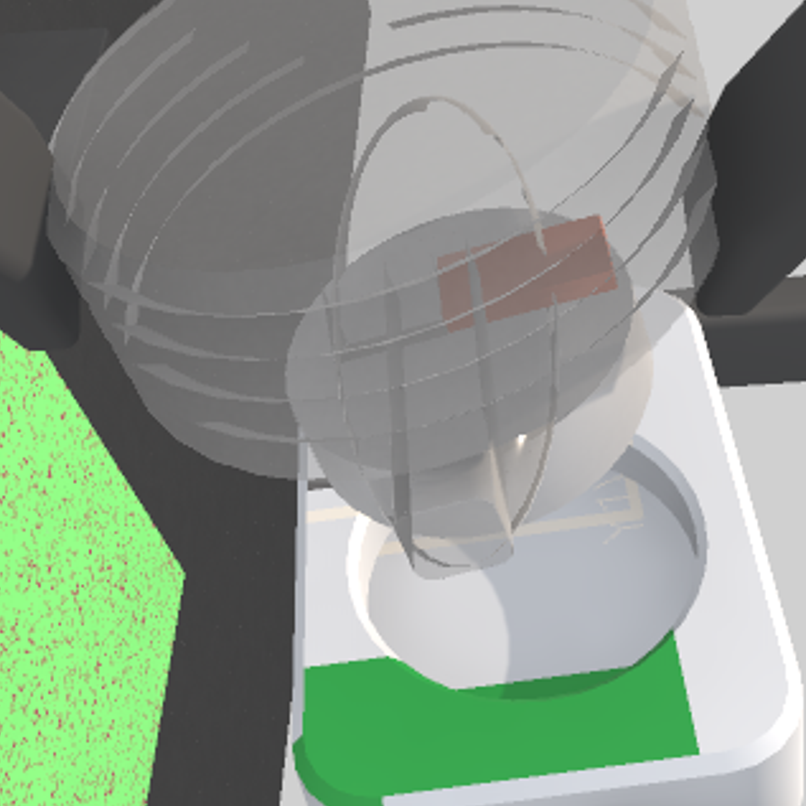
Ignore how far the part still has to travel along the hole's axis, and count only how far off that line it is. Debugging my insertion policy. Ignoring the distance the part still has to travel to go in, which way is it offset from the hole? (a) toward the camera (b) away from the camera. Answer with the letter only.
a
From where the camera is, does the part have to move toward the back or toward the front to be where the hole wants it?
back
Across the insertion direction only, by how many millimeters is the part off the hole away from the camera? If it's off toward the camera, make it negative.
-2 mm
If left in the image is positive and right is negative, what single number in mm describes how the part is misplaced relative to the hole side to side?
+2 mm
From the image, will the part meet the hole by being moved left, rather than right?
No
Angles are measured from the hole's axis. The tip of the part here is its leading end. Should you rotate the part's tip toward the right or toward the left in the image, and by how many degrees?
Toward the left, 9°
